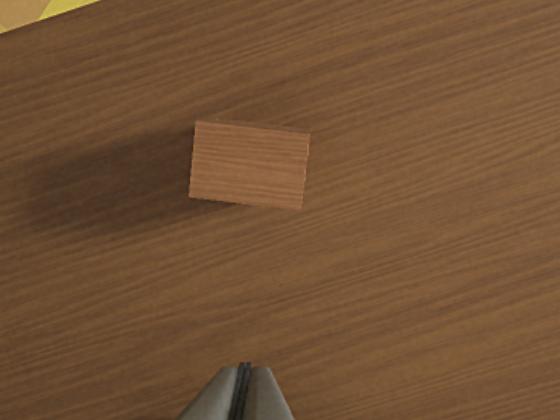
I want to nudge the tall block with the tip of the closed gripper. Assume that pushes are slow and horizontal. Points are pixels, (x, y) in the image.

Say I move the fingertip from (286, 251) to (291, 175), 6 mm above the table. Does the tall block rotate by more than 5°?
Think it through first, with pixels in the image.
In the image, it goes mostly up.
The center of mass is at (257, 159). Projected to the push's height, it's at (262, 154).
The push's line passes right of the center of mass.
Pushing up, right of the center of mass, turns it counterclockwise.
Answer: Yes
